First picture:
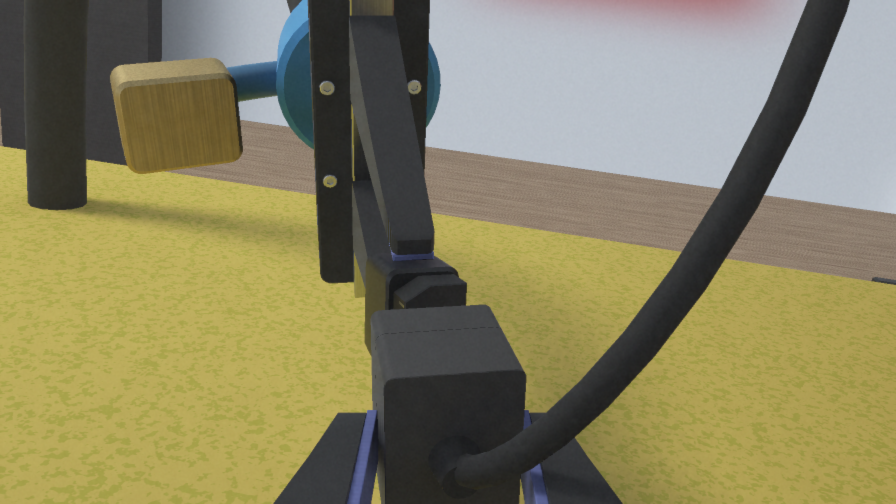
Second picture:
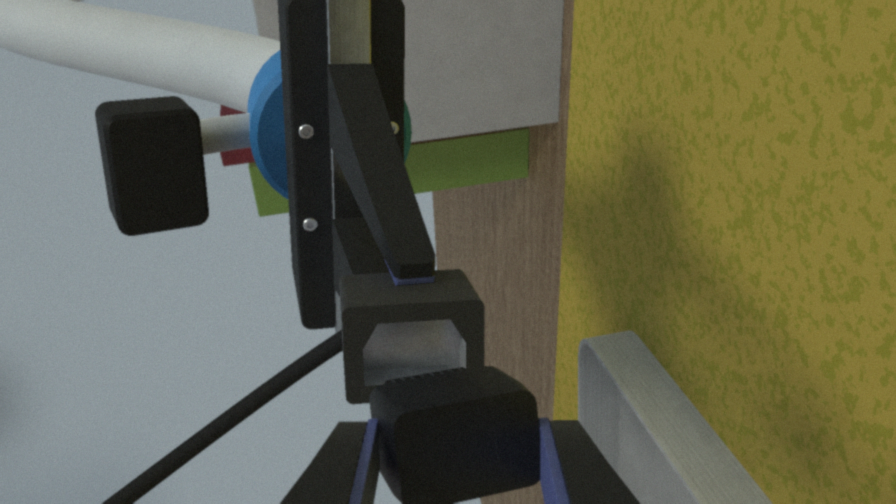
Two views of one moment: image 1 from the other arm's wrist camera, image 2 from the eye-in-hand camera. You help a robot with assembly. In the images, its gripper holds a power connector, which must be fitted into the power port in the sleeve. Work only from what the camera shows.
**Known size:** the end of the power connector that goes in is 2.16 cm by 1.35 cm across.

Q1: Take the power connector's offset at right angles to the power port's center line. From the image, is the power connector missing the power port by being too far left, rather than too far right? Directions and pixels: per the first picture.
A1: No

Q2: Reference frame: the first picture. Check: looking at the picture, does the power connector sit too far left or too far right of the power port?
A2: Too far right

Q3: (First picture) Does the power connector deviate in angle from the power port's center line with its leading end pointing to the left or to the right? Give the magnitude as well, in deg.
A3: right, 12°

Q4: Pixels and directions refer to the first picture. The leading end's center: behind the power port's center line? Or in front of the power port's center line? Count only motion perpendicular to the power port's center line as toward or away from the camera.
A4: behind

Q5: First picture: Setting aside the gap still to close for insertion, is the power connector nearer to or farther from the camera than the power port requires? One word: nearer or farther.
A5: farther

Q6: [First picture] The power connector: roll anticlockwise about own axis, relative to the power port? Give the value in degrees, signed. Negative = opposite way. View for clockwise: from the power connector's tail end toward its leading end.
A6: 3

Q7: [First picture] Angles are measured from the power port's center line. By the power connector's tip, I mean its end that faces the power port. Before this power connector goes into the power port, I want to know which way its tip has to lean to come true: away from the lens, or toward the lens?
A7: Away from the lens

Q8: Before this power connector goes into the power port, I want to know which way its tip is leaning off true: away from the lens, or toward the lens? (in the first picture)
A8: Toward the lens
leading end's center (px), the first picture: [435, 335]
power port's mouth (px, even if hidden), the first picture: [431, 381]
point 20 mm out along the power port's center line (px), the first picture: [416, 333]
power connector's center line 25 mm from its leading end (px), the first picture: [399, 302]
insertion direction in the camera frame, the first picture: [0.17, 0.35, -0.92]
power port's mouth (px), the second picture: [415, 352]
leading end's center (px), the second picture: [428, 408]
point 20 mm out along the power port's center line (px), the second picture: [427, 391]
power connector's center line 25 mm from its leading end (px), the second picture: [467, 447]
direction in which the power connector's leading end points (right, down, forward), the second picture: [-0.27, -0.06, 0.96]
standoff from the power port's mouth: 19.2 mm
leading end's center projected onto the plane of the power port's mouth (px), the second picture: [416, 368]
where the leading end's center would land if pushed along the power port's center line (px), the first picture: [451, 381]
